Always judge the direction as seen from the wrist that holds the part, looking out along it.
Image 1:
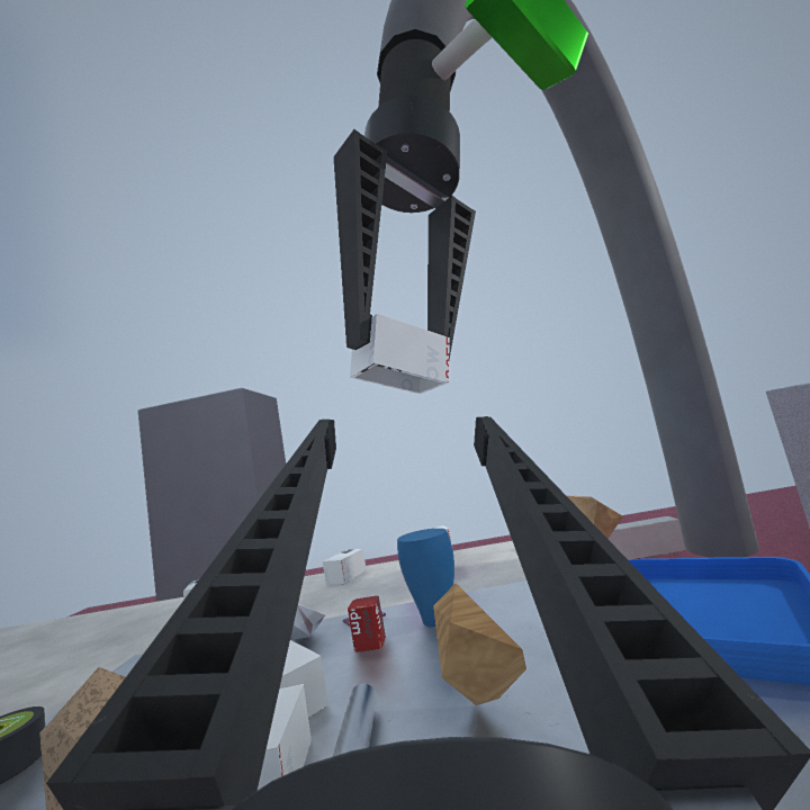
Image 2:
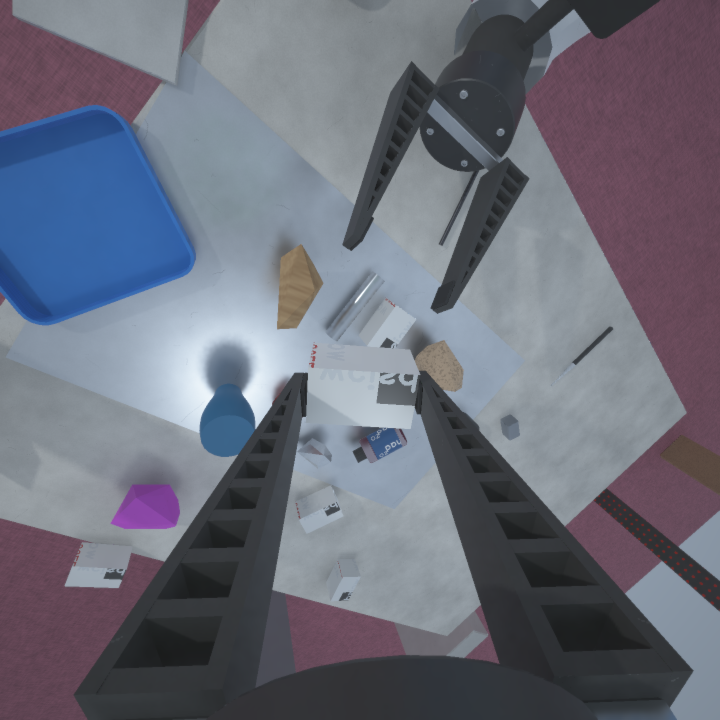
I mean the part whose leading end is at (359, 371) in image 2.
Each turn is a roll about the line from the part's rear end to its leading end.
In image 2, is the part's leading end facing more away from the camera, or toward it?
away
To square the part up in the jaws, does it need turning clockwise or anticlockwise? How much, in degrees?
anticlockwise, 5°
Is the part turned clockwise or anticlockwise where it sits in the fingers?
clockwise
